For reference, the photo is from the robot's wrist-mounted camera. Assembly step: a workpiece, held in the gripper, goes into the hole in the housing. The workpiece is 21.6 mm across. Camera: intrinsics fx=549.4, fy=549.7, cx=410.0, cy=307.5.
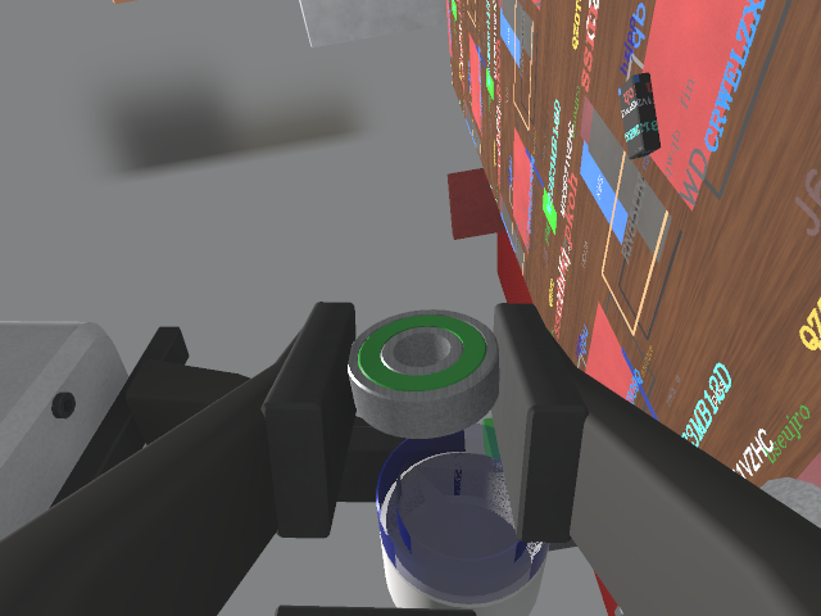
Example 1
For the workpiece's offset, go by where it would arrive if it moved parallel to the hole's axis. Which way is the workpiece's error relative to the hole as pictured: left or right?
Left
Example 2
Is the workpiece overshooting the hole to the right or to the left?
left
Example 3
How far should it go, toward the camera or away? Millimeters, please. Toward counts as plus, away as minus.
+5.0 mm
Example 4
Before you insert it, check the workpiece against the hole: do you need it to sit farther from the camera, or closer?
Closer
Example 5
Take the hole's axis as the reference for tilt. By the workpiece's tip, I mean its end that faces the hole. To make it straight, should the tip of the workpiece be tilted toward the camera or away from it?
The tip should be tilted 6° away from the camera.
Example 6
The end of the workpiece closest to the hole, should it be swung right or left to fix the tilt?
It should be swung left.
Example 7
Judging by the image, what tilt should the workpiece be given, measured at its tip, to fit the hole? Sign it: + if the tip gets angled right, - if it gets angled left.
-5°
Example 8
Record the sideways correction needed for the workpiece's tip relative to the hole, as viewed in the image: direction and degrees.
Left, 5°
